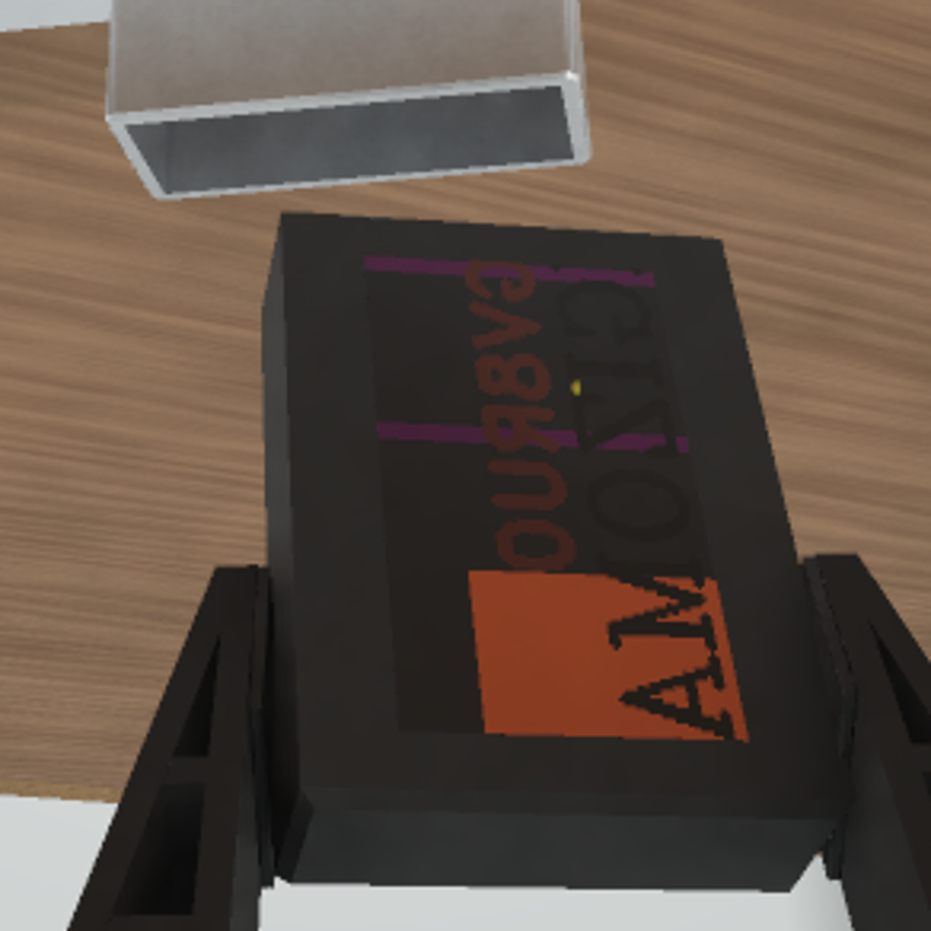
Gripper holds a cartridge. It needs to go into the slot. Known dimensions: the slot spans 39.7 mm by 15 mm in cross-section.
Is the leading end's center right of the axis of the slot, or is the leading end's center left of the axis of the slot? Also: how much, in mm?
Right, 11.7 mm
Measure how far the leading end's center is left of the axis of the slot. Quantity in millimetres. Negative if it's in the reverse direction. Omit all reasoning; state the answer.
-11.7
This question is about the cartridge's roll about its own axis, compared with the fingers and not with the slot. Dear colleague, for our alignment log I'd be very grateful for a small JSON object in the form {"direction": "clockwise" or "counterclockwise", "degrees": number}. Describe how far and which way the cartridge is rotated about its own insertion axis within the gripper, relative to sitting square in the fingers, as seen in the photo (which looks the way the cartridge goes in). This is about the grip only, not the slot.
{"direction": "clockwise", "degrees": 11}
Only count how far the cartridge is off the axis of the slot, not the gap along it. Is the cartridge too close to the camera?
Yes.
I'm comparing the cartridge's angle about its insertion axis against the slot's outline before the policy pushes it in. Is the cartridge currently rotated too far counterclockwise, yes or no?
No.
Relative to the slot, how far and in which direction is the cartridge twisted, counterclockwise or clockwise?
It's twisted 19° clockwise.
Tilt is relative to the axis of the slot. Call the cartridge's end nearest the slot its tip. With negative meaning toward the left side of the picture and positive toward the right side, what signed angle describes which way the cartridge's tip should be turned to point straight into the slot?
+3°
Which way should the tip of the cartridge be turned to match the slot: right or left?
Right
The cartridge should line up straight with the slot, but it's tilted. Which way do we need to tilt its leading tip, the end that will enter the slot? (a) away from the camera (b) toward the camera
b
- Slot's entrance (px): (353, 142)
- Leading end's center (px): (487, 267)
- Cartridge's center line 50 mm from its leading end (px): (560, 833)
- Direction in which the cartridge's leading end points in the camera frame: [-0.05, -0.68, 0.73]
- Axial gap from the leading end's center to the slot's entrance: 13.7 mm
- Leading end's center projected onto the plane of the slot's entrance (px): (480, 127)
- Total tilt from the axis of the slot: 16°
